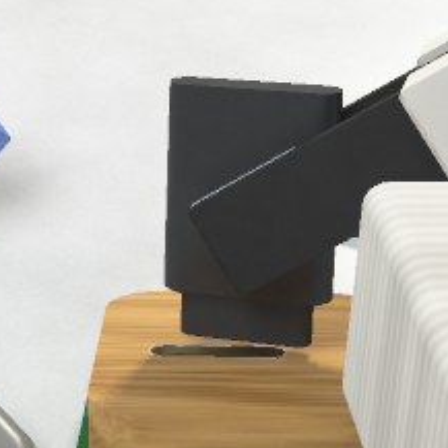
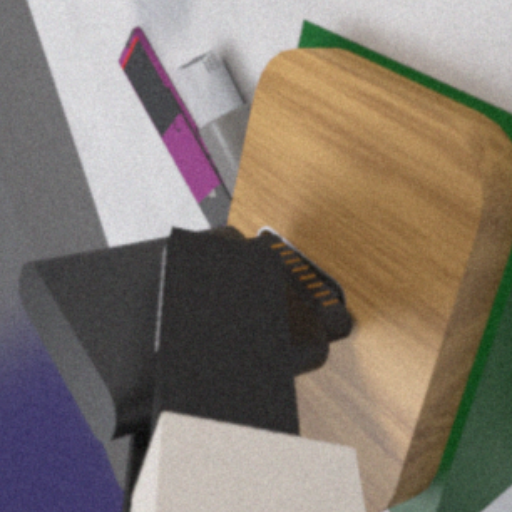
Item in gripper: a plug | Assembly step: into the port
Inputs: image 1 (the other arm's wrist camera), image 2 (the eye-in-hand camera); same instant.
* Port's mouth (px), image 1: [217, 351]
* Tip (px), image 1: [245, 337]
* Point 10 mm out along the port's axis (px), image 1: [216, 300]
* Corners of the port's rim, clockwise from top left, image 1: [151, 345], [283, 346], [284, 357], [150, 355]
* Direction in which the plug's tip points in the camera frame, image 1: [-0.01, 0.98, 0.20]
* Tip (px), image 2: [307, 283]
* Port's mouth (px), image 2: [298, 270]
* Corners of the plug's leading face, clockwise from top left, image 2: [272, 227], [357, 319], [345, 344], [262, 251]
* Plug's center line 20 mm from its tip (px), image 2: [218, 306]
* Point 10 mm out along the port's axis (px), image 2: [255, 279]
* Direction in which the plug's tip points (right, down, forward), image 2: [0.79, -0.05, 0.61]
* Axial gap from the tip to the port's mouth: 2.6 mm
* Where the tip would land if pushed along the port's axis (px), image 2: [318, 280]
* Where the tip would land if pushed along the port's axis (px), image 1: [245, 350]

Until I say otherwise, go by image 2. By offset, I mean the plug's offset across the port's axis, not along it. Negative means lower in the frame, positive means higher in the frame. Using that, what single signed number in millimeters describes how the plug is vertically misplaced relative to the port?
-2.6 mm

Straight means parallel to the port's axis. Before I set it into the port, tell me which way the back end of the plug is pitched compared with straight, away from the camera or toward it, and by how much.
Toward the camera by 2°

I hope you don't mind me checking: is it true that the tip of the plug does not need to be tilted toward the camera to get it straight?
No

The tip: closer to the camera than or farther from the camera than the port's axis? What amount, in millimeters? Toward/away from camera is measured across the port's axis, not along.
4.7 mm closer

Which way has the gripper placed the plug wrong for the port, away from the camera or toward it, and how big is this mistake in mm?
Toward the camera, 4.7 mm.

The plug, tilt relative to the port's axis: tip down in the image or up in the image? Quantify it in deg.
1° up

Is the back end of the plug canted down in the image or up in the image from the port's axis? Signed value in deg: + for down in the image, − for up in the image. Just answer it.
1

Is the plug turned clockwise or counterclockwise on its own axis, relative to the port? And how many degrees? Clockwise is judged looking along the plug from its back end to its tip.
11° clockwise

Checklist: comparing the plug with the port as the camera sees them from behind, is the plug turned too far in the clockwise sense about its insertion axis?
Yes
